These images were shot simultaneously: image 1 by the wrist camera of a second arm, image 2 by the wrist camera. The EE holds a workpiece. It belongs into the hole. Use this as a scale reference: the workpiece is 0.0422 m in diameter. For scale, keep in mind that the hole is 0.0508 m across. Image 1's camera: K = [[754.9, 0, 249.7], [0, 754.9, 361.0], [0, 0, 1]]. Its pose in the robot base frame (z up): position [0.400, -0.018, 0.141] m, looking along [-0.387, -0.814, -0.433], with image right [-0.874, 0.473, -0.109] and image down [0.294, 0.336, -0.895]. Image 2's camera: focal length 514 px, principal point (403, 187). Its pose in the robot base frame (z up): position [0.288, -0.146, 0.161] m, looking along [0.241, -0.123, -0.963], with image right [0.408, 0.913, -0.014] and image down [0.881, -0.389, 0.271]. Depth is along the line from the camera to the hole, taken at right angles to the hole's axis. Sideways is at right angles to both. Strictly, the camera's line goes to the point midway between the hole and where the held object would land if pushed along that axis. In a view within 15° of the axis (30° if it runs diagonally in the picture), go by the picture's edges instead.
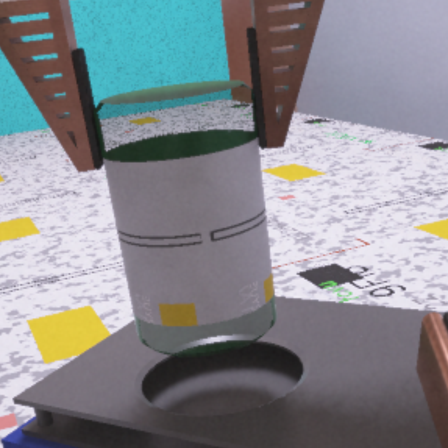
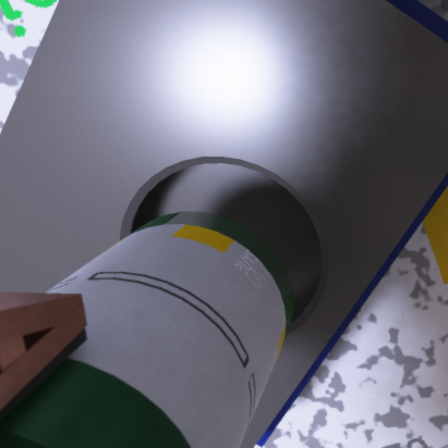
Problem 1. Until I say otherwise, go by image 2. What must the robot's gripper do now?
It's lined up and straight, so guide it straight in.
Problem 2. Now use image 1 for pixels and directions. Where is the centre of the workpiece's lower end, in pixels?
(208, 329)
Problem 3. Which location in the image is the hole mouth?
(221, 371)
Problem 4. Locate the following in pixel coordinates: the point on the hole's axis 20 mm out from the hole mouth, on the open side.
(213, 312)
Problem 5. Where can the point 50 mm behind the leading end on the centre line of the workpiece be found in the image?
(182, 161)
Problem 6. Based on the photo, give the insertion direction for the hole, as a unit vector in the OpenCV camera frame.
[0.11, 0.89, 0.43]
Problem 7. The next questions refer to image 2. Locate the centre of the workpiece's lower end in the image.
(206, 293)
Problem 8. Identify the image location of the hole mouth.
(224, 258)
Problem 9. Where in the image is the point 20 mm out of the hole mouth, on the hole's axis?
(193, 294)
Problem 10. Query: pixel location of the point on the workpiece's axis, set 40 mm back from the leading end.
(110, 412)
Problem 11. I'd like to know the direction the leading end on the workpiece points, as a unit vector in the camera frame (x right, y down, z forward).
[0.02, -0.28, 0.96]
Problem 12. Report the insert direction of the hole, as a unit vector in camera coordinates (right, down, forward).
[0.01, -0.27, 0.96]
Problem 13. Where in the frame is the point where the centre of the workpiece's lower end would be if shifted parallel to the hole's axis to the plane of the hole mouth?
(228, 266)
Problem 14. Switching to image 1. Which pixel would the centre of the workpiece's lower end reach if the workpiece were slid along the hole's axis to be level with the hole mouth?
(214, 373)
